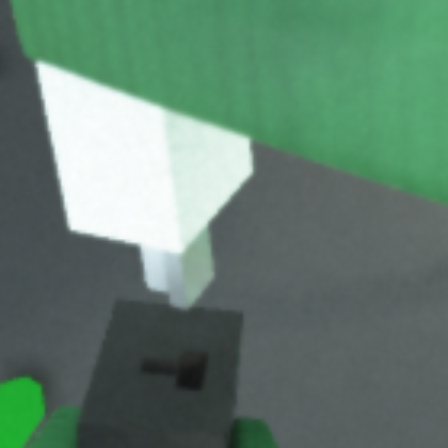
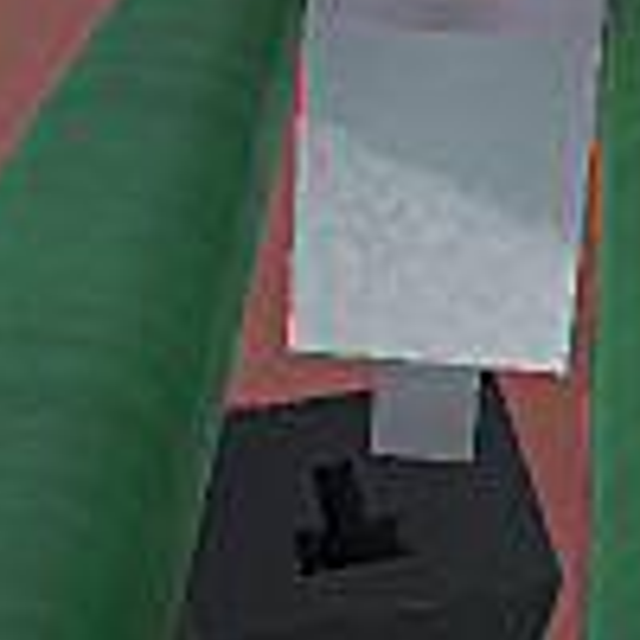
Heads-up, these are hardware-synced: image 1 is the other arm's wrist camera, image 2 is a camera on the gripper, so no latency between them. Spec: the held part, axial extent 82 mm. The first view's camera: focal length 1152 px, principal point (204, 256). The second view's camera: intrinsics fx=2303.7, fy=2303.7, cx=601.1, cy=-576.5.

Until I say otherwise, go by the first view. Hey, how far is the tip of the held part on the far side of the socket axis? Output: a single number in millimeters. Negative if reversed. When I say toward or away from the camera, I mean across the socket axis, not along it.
4.8
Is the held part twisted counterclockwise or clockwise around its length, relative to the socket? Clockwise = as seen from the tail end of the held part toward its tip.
Clockwise
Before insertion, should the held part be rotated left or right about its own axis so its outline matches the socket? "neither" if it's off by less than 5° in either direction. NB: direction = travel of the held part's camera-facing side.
Right
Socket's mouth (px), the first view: (173, 368)
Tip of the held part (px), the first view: (176, 288)
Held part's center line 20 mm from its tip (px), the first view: (156, 152)
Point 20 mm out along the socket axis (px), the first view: (179, 233)
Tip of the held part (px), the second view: (425, 419)
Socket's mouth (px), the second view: (345, 513)
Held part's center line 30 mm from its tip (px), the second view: (452, 90)
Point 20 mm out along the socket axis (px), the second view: (388, 338)
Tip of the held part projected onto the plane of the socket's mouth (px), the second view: (405, 495)
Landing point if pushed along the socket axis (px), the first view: (173, 346)
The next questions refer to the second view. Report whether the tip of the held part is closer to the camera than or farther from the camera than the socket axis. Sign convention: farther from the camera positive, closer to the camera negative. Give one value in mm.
2.7
